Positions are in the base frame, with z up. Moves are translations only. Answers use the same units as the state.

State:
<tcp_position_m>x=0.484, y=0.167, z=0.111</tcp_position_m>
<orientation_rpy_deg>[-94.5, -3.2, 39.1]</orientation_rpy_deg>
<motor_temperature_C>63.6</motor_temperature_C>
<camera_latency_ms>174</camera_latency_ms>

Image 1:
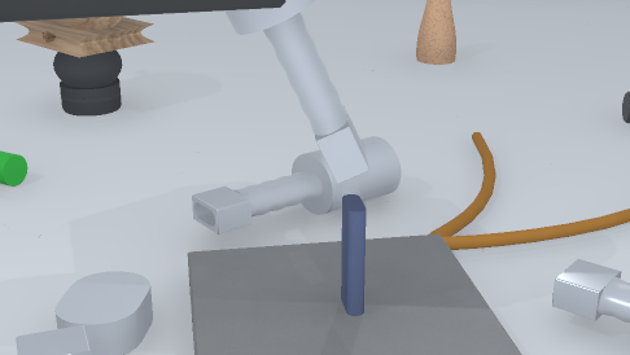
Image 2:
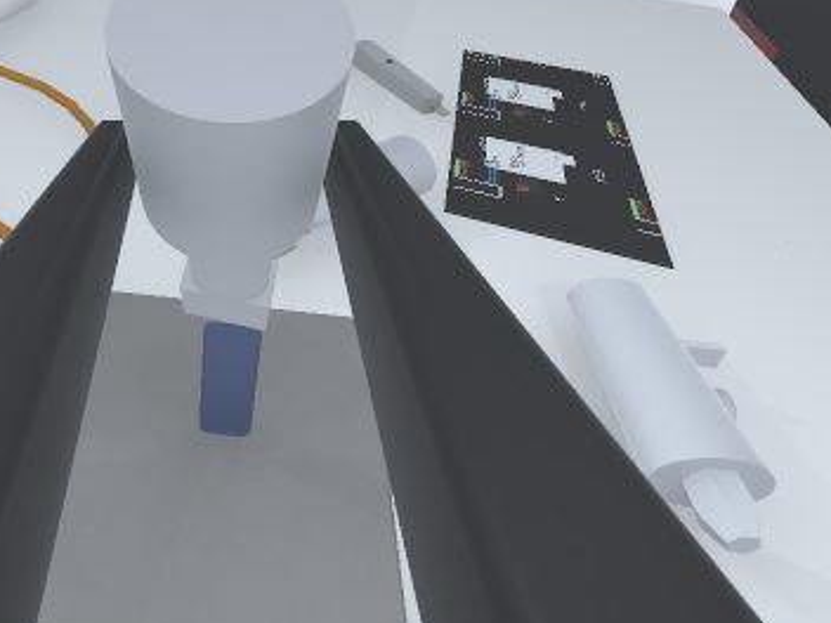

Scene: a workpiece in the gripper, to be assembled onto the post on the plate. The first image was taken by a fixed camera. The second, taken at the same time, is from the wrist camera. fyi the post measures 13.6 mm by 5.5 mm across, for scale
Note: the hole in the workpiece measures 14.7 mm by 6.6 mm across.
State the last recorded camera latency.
174 ms
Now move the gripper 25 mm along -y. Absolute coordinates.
x=0.484, y=0.142, z=0.111
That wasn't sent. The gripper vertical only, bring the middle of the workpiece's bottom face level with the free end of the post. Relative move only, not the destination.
x=0.000, y=0.000, z=-0.012
